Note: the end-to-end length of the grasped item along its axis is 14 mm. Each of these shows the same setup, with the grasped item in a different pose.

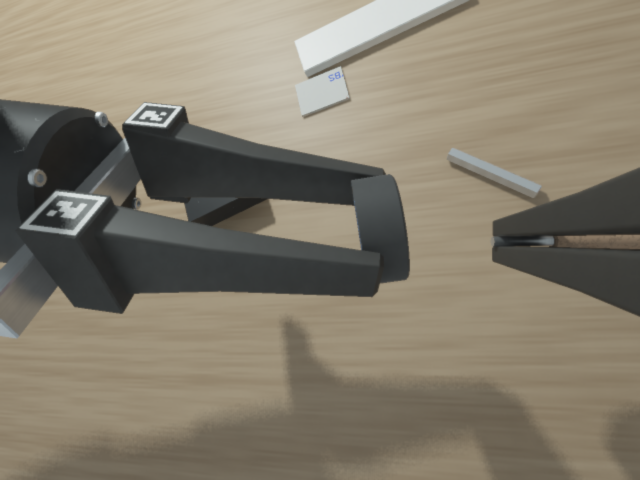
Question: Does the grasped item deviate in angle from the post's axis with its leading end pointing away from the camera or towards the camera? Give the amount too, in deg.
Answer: 1 degree towards

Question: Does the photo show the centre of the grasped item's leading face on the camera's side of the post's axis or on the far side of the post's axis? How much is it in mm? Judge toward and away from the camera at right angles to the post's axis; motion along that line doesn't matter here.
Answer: 5 mm to the camera's side

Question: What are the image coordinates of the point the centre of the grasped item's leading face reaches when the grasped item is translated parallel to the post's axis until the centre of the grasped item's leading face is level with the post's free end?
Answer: [498, 225]

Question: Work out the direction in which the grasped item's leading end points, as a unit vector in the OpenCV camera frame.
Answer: [0.98, -0.15, -0.09]

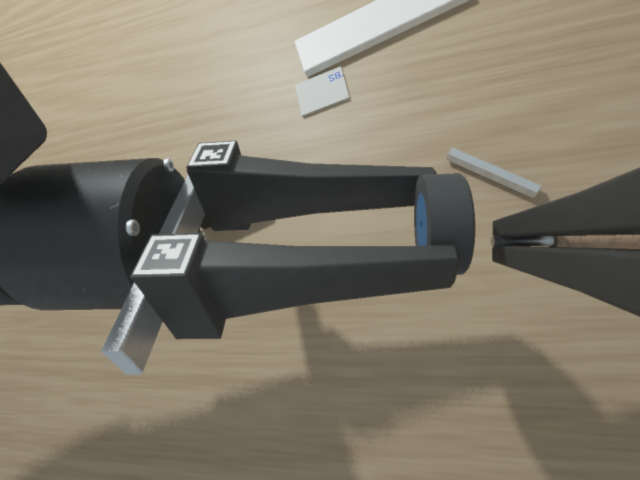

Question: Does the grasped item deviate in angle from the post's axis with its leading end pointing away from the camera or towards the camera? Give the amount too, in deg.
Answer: 1 degree towards

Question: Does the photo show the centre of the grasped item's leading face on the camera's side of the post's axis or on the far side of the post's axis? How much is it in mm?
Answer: 3 mm to the far side

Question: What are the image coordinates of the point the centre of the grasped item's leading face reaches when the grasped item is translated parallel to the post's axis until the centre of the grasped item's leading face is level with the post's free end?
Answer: [488, 223]

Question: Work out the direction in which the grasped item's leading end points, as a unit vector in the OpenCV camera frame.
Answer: [0.99, -0.04, -0.11]

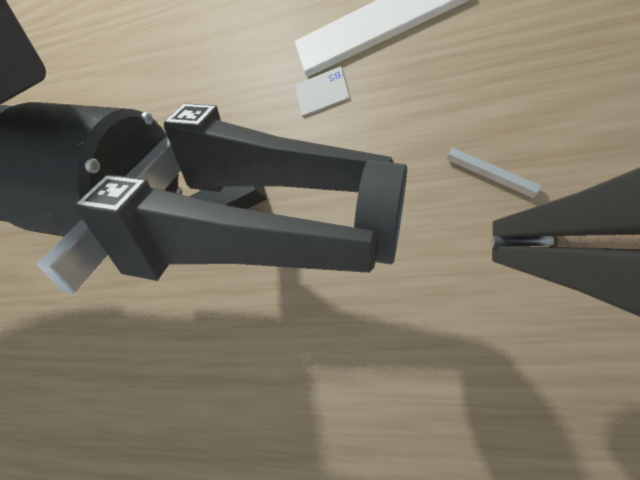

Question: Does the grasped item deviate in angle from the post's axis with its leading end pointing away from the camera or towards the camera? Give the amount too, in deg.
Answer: 9 degrees towards

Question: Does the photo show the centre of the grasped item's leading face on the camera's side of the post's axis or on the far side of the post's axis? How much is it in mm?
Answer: 2 mm to the far side

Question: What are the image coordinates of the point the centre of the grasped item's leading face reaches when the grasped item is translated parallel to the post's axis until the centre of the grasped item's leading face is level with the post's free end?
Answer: [489, 213]

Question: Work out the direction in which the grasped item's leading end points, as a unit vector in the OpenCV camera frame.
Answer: [0.96, 0.14, -0.23]

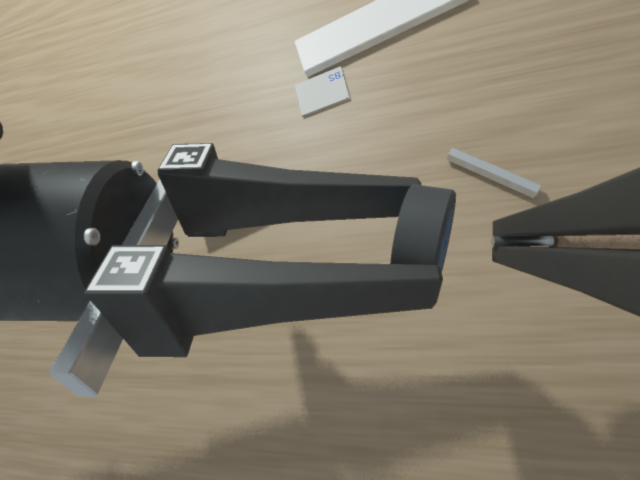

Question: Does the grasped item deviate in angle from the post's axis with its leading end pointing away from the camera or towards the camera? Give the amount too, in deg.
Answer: 18 degrees towards

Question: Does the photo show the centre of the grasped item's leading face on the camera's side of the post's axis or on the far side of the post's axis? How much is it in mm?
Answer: 5 mm to the camera's side

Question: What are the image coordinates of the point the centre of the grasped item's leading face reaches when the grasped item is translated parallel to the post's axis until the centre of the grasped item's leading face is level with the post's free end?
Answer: [498, 243]

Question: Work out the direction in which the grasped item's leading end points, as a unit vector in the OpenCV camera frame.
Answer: [0.91, 0.20, -0.38]

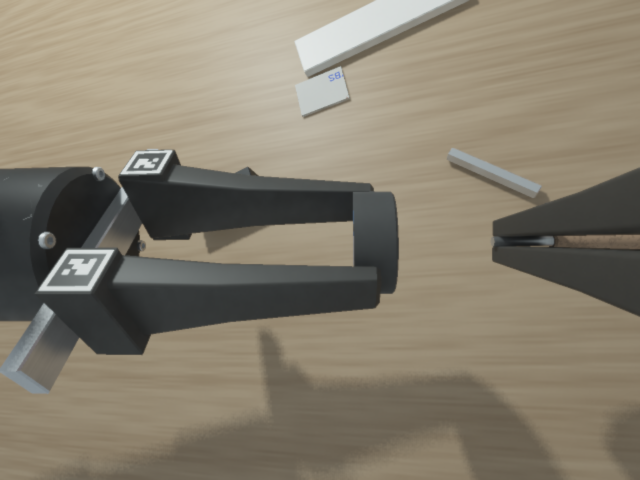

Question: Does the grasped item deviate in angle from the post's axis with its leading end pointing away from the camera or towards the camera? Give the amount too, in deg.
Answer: 0 degrees

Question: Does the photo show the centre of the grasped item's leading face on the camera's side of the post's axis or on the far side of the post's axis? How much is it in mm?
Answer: 0 mm

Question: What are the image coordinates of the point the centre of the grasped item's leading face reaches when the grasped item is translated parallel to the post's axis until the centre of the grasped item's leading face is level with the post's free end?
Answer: [492, 241]

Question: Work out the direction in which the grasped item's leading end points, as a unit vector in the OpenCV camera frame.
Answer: [1.00, -0.01, -0.08]

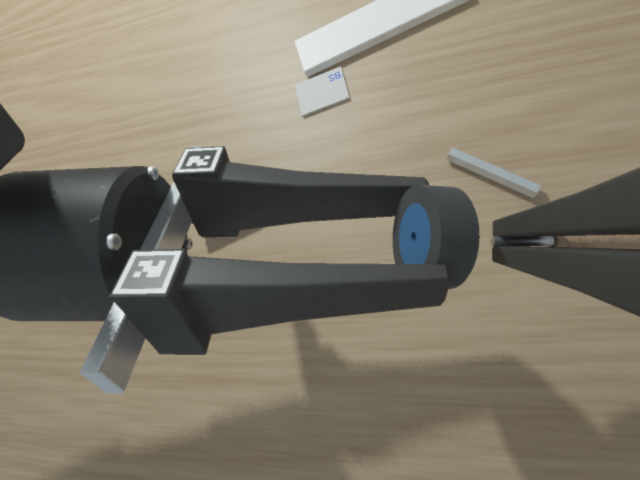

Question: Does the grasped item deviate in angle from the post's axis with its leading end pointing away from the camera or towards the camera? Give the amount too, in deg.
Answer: 17 degrees away

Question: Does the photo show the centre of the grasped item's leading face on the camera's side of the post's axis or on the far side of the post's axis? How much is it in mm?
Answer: 2 mm to the far side

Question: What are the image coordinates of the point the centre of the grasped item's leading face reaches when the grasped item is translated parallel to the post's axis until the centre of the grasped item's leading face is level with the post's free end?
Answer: [489, 237]

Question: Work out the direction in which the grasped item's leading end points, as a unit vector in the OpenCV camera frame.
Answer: [0.98, 0.03, 0.22]
